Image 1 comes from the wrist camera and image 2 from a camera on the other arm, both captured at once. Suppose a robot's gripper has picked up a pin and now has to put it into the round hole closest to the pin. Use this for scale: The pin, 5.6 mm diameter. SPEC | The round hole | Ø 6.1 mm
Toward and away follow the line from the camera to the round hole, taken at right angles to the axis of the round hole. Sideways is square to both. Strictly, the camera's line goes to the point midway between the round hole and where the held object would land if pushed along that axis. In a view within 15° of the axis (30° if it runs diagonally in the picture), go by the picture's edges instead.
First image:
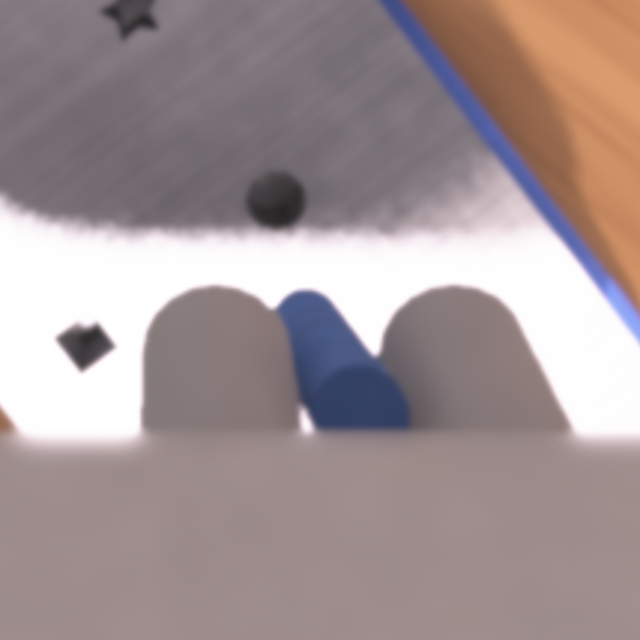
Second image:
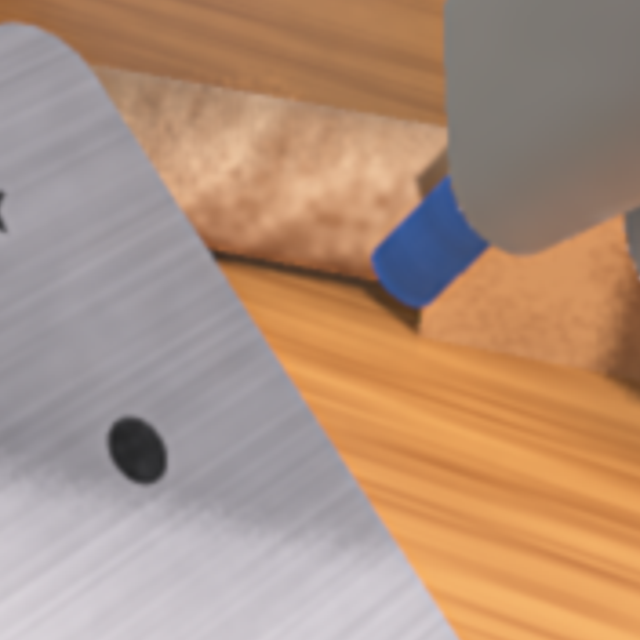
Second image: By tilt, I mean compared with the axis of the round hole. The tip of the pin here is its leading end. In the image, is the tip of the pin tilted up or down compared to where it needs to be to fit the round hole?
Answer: down
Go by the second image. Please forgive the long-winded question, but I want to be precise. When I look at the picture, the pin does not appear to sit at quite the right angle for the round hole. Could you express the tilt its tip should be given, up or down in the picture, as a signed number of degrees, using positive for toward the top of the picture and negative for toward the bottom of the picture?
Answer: +10°
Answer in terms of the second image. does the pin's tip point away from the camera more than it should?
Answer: no
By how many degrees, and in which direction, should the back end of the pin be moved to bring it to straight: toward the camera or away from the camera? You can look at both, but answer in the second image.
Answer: 7°, toward the camera
